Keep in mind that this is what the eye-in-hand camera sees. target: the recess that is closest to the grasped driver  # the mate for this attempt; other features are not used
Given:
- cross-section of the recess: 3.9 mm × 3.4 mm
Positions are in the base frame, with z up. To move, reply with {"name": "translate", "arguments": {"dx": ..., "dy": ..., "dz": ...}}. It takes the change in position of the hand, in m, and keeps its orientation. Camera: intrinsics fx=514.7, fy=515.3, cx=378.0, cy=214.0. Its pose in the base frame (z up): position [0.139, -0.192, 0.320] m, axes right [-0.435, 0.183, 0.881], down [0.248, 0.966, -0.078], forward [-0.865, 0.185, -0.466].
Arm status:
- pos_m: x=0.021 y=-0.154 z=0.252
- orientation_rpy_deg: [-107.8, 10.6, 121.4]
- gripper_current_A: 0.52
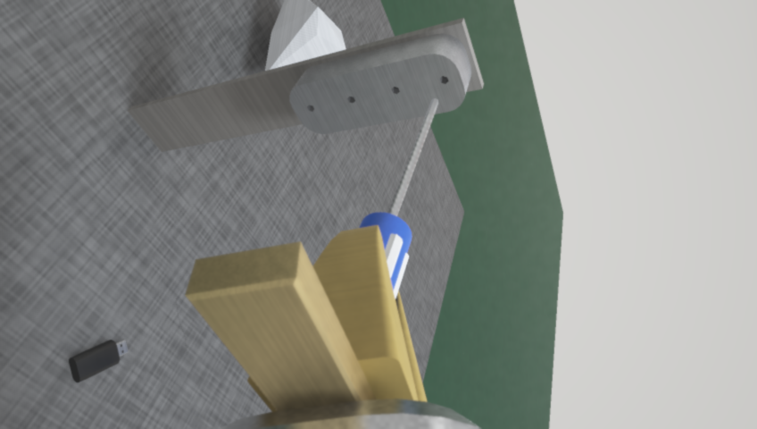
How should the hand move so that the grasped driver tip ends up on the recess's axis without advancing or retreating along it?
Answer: {"name": "translate", "arguments": {"dx": 0.000, "dy": 0.000, "dz": 0.001}}
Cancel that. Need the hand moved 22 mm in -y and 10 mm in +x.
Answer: {"name": "translate", "arguments": {"dx": 0.010, "dy": -0.022, "dz": 0.000}}
